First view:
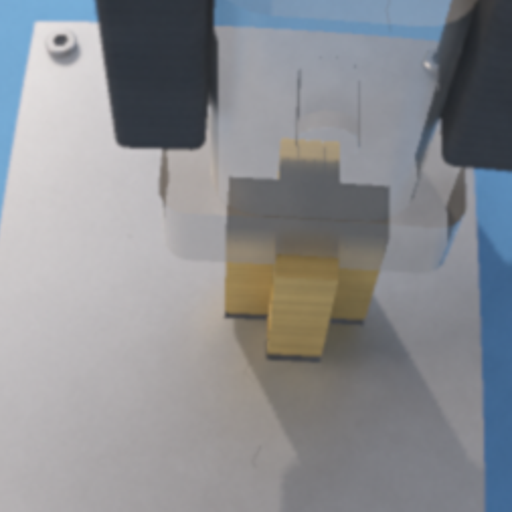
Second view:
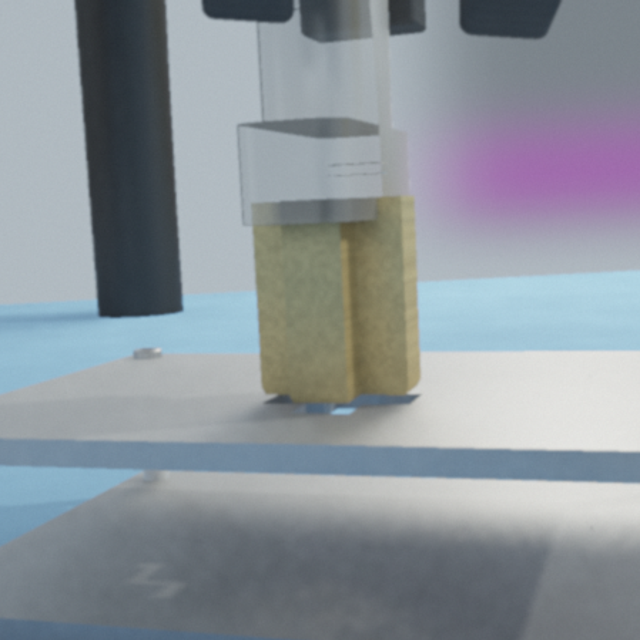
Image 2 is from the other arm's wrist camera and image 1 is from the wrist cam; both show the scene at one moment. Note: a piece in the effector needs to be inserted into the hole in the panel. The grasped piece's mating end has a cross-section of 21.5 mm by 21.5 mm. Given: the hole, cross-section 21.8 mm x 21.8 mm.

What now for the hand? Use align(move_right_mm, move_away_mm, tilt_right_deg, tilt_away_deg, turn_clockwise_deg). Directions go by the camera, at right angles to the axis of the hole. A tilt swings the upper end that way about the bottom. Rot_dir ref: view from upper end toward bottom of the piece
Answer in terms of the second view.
align(0.0, 0.0, 0, 0, 0)
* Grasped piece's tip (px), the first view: [295, 293]
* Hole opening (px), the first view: [295, 297]
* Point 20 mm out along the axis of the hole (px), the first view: [304, 236]
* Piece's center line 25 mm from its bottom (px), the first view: [307, 214]
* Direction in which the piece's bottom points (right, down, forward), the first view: [-0.07, 0.26, 0.96]
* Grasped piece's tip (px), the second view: [342, 389]
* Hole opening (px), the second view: [342, 398]
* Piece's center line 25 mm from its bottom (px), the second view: [333, 215]
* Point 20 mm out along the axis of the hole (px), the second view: [335, 259]
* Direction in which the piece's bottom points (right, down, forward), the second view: [0.05, 0.99, 0.14]
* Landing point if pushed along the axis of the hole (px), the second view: [342, 398]
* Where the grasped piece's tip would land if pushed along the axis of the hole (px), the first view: [295, 297]
